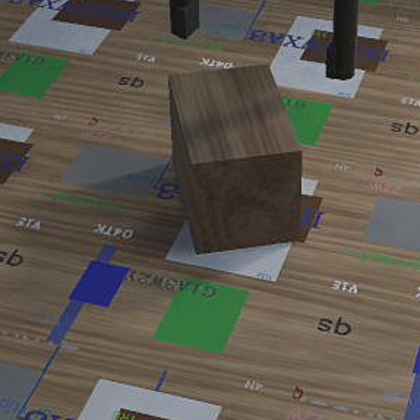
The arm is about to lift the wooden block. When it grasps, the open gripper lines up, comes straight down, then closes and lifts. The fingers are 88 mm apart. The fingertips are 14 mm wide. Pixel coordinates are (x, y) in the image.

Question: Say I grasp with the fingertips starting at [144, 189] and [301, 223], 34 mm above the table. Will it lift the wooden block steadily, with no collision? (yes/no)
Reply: no
